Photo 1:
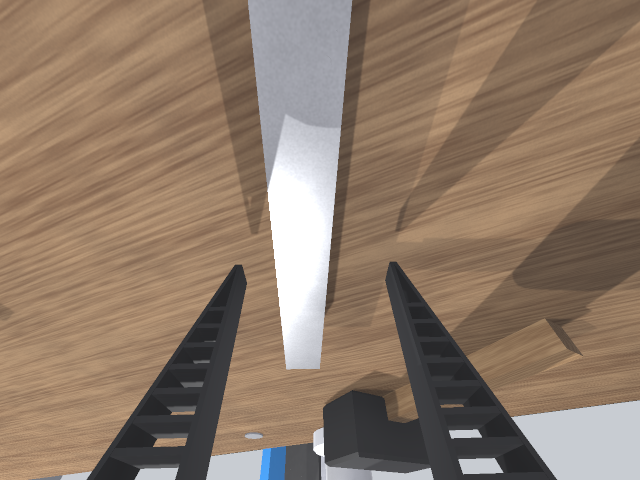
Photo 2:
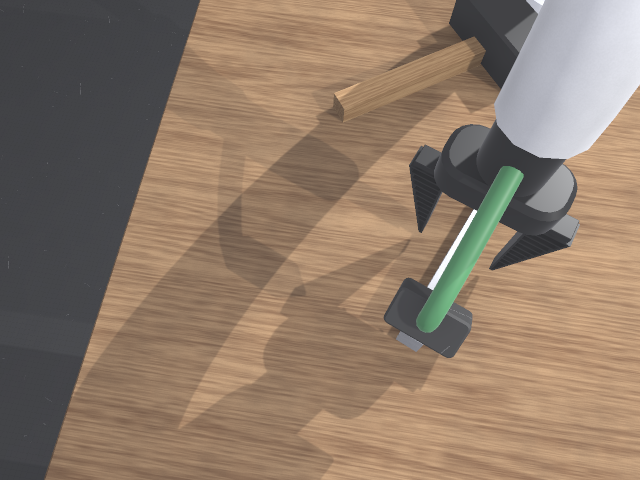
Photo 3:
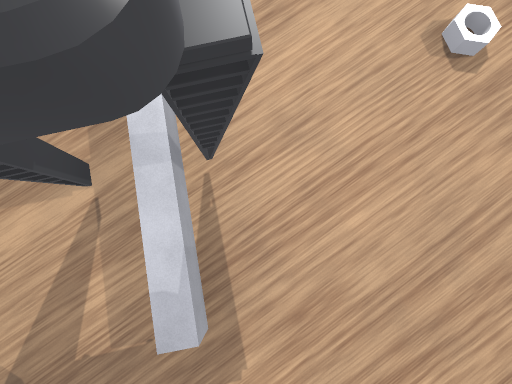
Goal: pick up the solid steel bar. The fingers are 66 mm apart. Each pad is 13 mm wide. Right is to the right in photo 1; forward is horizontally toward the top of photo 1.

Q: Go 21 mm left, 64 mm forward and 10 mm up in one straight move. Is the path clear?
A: Yes
